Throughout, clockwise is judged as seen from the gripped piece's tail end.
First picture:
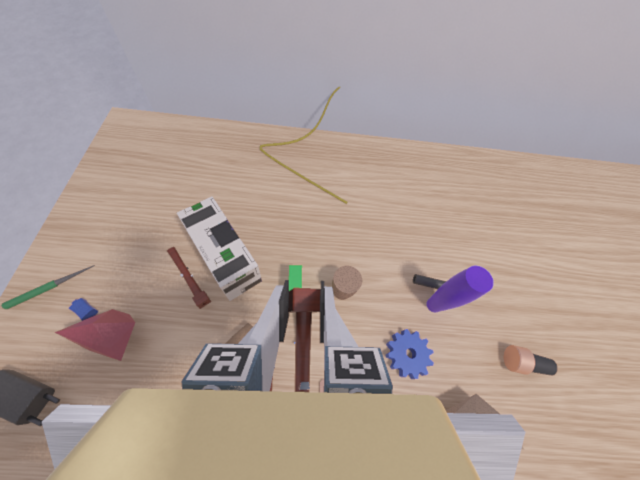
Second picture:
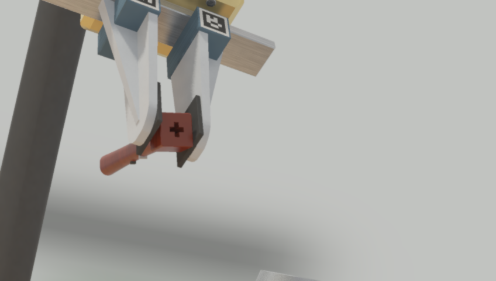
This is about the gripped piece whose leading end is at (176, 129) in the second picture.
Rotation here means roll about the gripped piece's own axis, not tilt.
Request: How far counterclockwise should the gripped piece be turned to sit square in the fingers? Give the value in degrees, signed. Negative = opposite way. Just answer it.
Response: 16
